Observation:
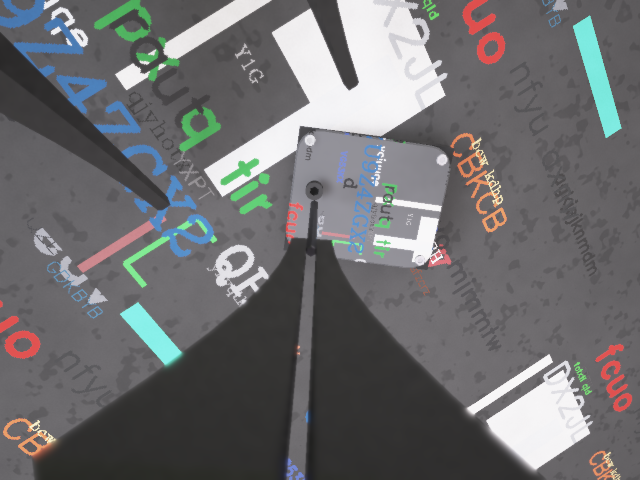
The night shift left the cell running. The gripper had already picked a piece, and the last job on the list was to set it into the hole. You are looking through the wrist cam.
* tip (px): (314, 203)
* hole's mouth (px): (314, 191)
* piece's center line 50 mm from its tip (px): (312, 236)
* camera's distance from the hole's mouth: 22.2 cm
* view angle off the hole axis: 11.2 degrees
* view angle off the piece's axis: 12.9 degrees
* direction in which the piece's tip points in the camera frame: [0.00, -0.29, 0.96]
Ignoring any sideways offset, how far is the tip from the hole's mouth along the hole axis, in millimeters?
Unclear when looking along the axis: probably 0 to 18 mm. A side view would help.
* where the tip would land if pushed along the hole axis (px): (314, 198)
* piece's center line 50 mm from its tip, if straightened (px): (312, 236)
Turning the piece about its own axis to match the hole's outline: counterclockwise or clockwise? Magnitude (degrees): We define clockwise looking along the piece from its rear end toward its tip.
Hard to tell from this view: probably between 18.0 degrees clockwise and 12.0 degrees counterclockwise. I'd look again from closer, or from another side.
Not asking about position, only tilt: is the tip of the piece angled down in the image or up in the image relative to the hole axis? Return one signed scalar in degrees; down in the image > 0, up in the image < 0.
-0.2
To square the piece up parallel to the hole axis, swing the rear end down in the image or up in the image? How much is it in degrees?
up, 0.2 degrees
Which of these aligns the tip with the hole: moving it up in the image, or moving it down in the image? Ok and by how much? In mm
up, 3.5 mm
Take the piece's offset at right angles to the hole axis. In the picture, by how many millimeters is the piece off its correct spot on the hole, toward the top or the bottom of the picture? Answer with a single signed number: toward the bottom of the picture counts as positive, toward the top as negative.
+3.5 mm
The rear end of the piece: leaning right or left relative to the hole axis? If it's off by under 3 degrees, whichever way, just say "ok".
ok
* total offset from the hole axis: 3.5 mm
